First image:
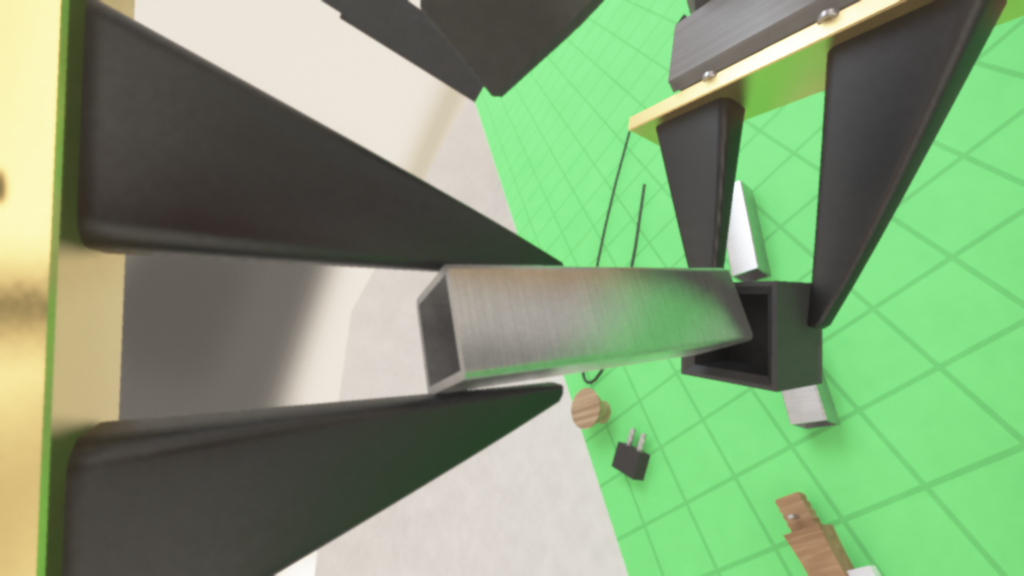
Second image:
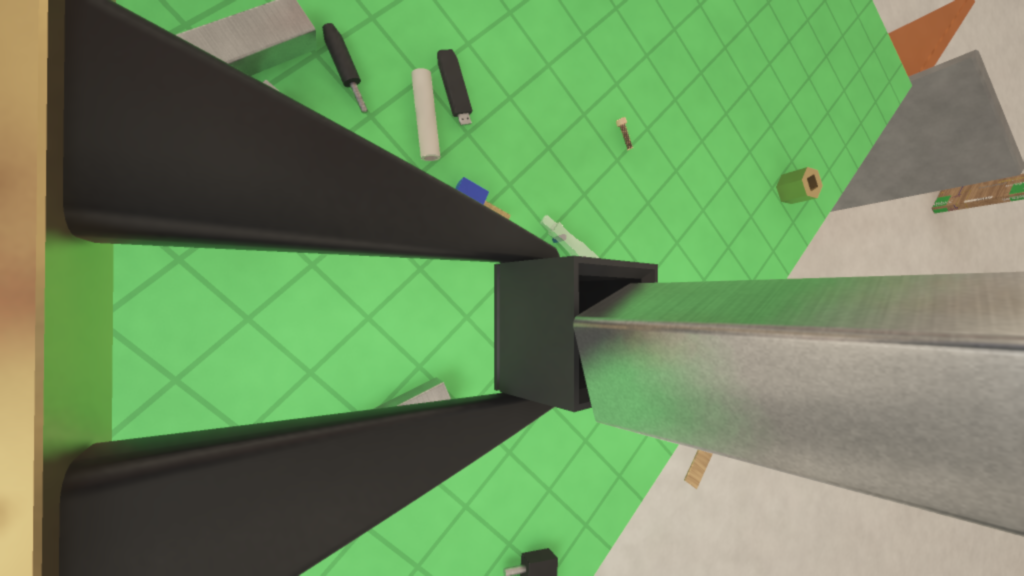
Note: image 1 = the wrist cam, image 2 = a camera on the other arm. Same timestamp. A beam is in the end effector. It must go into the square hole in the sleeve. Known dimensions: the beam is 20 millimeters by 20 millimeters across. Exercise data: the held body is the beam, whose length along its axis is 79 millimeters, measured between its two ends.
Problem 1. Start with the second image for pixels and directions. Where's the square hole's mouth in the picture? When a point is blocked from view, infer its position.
(620, 330)
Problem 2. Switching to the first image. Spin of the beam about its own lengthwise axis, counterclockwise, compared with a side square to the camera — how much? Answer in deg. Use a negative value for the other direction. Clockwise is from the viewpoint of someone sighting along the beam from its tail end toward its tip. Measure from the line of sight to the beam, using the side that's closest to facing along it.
14
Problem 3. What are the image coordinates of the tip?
(707, 313)
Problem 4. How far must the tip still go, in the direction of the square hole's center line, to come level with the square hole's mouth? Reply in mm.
2 mm
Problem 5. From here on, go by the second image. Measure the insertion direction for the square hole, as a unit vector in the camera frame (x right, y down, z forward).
[-0.65, 0.01, 0.76]
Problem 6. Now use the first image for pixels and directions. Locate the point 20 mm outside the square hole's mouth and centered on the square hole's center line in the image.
(675, 334)
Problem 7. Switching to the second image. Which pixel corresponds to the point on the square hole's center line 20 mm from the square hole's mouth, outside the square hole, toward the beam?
(726, 337)
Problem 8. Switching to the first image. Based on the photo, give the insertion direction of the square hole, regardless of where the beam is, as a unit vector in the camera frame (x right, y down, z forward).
[0.87, 0.02, 0.50]
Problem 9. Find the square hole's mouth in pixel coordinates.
(724, 332)
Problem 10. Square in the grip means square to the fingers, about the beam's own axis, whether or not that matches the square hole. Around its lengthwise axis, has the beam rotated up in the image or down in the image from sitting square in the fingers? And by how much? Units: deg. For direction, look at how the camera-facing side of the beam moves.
20° up
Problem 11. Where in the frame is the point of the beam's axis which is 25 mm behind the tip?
(645, 318)
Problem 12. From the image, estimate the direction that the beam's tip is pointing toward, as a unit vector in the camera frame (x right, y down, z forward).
[0.86, -0.02, 0.50]
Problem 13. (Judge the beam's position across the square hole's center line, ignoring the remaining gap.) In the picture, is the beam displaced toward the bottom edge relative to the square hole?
No
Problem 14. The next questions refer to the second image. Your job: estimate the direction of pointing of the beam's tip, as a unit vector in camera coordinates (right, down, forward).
[-0.68, 0.01, 0.74]
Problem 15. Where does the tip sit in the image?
(615, 349)
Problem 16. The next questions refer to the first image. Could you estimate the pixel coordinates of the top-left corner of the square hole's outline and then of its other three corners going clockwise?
(690, 294), (763, 293), (763, 377), (690, 365)
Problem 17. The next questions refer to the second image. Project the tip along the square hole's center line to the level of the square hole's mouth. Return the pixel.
(604, 348)
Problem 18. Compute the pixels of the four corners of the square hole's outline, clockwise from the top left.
(586, 274), (649, 278), (650, 377), (586, 391)
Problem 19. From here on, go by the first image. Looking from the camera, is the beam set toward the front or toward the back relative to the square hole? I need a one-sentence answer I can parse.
It is set toward the back.
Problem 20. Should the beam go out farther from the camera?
No
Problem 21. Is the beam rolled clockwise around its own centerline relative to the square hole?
No
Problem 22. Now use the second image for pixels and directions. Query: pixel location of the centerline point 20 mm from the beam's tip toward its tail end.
(731, 362)
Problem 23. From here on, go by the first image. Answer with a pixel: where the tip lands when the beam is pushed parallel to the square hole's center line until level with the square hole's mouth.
(713, 313)
